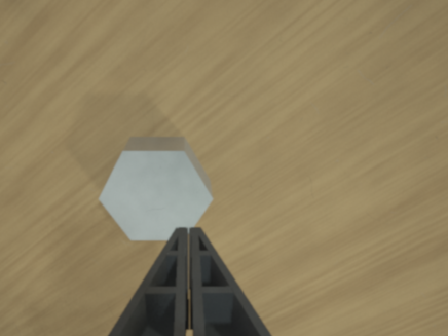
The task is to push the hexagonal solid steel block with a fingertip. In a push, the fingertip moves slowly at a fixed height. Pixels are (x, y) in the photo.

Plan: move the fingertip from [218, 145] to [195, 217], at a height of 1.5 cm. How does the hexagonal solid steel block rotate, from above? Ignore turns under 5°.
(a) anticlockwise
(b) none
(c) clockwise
c
